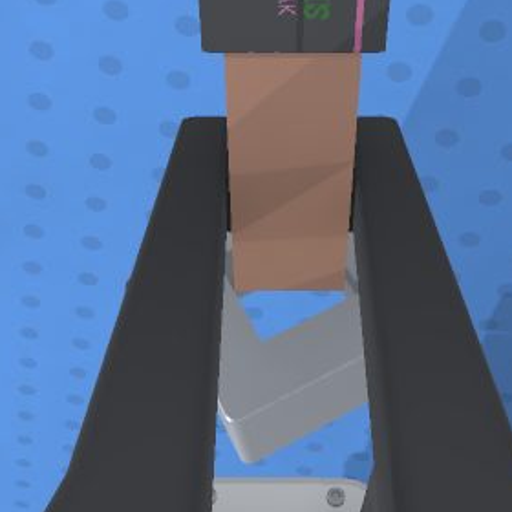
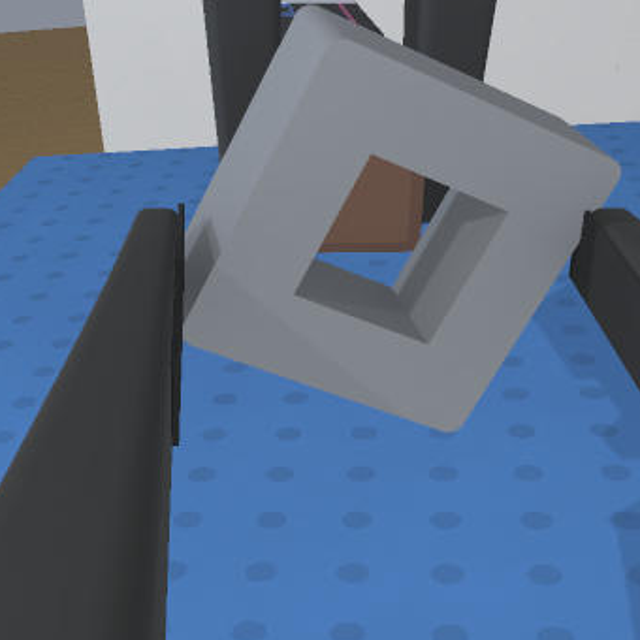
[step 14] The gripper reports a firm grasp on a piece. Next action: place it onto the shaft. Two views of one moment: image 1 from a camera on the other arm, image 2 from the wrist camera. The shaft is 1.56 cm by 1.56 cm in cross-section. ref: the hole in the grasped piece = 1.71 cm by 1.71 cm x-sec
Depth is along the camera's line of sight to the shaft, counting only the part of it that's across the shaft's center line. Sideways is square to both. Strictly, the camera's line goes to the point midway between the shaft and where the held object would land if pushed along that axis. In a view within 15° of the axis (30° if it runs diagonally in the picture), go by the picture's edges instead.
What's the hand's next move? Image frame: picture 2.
Swing the piece's rear end 4.6 deg left and 7.7 deg toward the camera, pivoting on its leading end. Roll it 25.6 deg counterclockwise, as seen from its rear end. Then slide it straight on.

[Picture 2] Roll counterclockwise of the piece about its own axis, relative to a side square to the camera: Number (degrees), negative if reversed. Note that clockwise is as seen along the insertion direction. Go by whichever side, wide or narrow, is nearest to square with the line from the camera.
29.5

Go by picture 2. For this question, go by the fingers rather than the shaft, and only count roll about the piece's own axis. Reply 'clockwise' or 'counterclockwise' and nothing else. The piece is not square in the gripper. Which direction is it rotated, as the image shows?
clockwise

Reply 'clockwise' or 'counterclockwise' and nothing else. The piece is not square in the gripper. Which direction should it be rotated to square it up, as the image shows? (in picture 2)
counterclockwise
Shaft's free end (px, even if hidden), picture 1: x=288, y=257
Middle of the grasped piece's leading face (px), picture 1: x=288, y=272
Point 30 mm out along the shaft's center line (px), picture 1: x=286, y=371
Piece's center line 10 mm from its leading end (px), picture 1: x=296, y=308
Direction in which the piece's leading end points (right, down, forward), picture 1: [-0.13, -0.68, -0.72]
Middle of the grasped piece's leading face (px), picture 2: x=365, y=202
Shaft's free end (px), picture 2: x=361, y=196
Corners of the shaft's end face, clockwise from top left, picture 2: x=313, y=149, x=413, y=148, x=407, y=242, x=310, y=243
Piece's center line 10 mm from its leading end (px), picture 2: x=391, y=239
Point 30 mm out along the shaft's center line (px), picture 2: x=408, y=298
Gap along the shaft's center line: 3.2 mm
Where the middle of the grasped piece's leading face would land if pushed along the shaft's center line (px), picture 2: x=361, y=193
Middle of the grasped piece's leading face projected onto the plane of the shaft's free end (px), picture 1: x=288, y=259
